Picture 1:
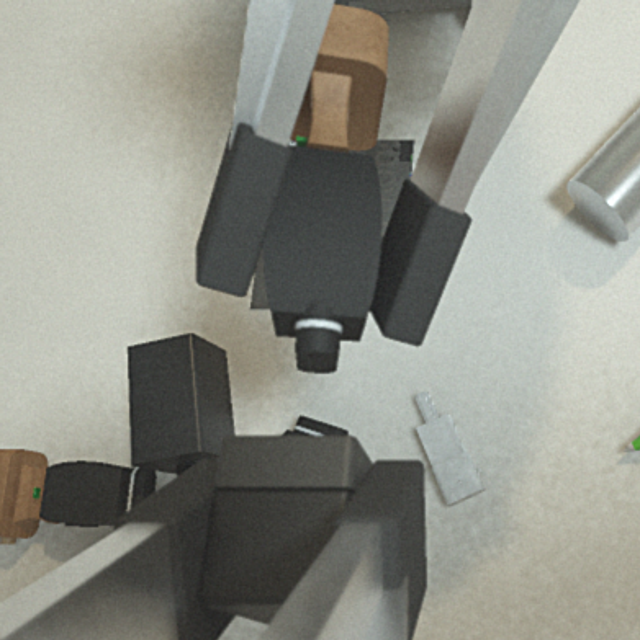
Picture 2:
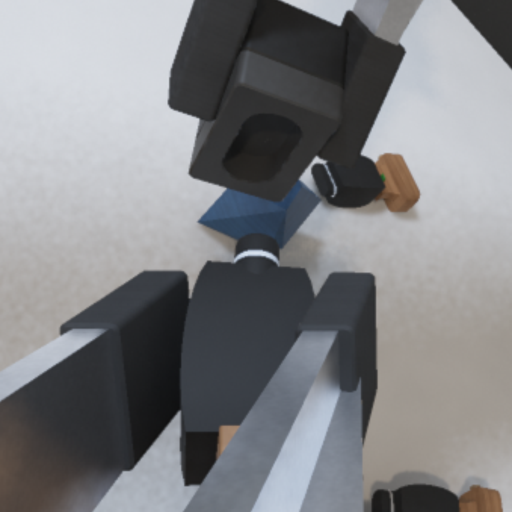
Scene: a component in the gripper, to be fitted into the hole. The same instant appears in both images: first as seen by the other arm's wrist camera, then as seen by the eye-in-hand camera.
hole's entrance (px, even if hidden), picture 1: [316, 466]
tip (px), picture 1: [317, 363]
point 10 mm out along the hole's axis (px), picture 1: [322, 409]
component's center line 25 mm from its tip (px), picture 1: [323, 234]
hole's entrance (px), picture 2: [260, 150]
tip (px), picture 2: [255, 267]
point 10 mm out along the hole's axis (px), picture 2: [254, 194]
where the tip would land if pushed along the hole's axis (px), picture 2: [268, 173]
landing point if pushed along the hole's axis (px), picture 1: [304, 476]

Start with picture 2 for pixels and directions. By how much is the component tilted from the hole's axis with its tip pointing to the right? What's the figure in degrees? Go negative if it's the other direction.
-3

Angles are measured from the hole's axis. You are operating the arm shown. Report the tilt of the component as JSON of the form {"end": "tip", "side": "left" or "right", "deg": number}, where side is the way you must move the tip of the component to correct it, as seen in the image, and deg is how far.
{"end": "tip", "side": "right", "deg": 3}

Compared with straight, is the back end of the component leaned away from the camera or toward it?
Toward the camera

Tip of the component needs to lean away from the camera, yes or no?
No

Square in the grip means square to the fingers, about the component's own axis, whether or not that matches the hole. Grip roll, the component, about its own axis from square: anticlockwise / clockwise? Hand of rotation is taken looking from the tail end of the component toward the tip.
clockwise

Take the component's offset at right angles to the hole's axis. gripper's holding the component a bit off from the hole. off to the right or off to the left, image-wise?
to the right

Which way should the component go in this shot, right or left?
It should go left.

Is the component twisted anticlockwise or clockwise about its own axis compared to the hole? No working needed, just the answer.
anticlockwise

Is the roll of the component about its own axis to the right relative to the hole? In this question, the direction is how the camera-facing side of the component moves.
no

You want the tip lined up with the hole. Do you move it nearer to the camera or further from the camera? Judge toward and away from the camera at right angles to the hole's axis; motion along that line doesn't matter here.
nearer

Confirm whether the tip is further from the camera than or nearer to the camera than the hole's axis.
further
